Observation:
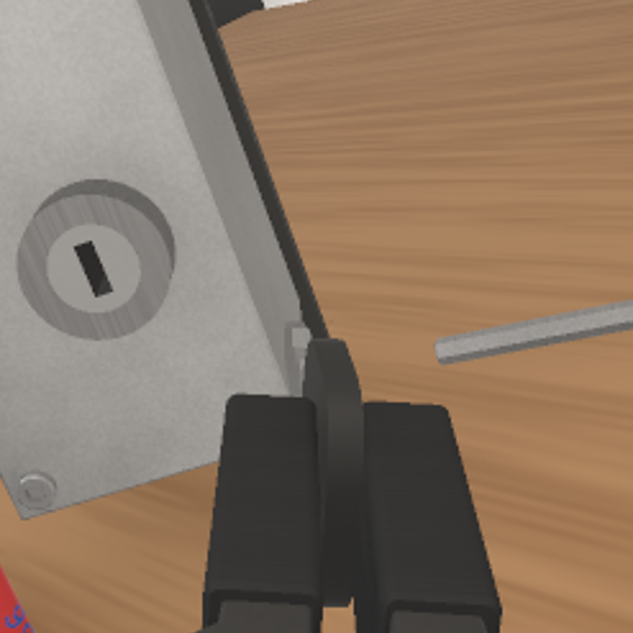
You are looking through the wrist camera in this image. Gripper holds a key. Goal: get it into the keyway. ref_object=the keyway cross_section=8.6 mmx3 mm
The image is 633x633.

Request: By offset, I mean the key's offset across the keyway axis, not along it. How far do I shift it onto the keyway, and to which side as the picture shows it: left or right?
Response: 30 mm to the left
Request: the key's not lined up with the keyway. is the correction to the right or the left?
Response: to the left
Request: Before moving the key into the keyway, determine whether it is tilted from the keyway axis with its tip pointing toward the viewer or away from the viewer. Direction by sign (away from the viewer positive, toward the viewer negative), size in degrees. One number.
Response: 3
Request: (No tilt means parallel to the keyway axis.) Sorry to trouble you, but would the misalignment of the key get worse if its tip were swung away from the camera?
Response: Yes
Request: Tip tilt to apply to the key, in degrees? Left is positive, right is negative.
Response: -4°
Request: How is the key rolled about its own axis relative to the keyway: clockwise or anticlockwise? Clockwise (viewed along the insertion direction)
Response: Clockwise
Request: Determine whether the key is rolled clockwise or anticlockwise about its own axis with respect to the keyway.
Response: Clockwise
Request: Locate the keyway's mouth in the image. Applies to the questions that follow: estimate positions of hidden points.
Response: [93, 269]
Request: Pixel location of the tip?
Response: [293, 329]
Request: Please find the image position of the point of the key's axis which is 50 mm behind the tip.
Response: [335, 504]
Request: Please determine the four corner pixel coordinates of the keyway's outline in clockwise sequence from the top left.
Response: [73, 246], [91, 240], [113, 291], [95, 297]
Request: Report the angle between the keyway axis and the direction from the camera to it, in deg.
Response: 22 deg
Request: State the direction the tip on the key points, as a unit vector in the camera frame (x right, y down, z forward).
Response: [-0.02, -0.34, 0.94]
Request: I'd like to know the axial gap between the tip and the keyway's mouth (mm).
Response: 13 mm
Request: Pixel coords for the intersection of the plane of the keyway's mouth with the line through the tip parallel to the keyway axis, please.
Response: [293, 293]
